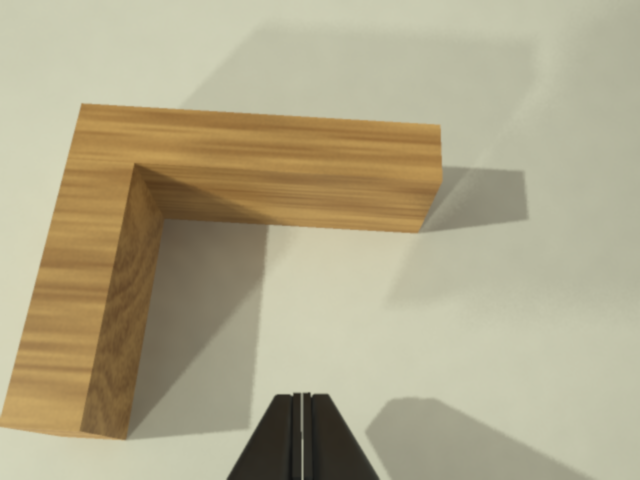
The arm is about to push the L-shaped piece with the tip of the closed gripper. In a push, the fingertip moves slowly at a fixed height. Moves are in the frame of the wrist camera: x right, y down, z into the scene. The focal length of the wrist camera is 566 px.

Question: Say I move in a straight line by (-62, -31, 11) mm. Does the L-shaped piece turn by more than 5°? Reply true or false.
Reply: true

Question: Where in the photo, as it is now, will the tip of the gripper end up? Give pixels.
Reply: (35, 261)

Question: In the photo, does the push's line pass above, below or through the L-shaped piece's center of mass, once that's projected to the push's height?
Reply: Below it
